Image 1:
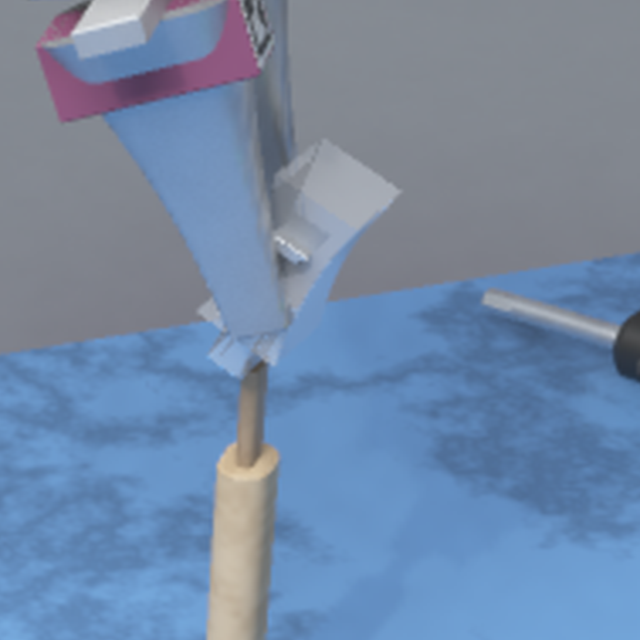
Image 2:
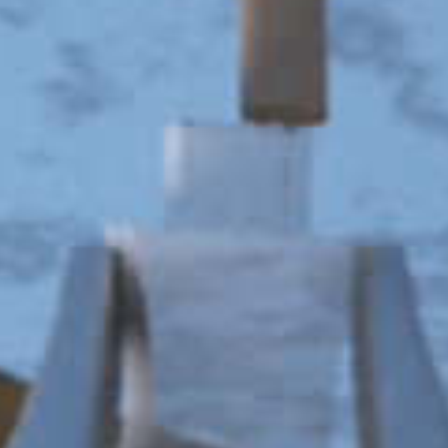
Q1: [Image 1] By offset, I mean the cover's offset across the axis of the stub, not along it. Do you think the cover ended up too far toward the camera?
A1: Yes

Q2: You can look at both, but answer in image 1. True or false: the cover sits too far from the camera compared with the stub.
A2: False

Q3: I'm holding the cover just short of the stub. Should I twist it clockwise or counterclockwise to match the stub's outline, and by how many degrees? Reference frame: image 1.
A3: Counterclockwise, 8 degrees.

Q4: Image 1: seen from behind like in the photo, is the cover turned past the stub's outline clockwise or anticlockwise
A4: clockwise

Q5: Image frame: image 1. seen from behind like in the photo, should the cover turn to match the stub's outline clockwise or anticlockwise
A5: anticlockwise

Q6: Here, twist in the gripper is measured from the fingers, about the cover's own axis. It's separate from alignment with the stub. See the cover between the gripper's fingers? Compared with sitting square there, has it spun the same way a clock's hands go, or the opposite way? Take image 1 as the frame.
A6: It has spun the same way as a clock's hands, by 14°.

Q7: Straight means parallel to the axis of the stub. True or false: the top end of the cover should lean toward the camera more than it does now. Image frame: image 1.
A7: False

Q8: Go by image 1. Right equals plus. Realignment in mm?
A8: 4 mm

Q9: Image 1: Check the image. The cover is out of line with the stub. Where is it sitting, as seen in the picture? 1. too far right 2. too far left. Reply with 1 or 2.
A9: 2

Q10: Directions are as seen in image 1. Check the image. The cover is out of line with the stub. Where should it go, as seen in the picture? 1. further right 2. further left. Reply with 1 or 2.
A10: 1

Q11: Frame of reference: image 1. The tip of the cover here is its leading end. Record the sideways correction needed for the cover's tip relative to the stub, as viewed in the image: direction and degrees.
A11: Right, 23°
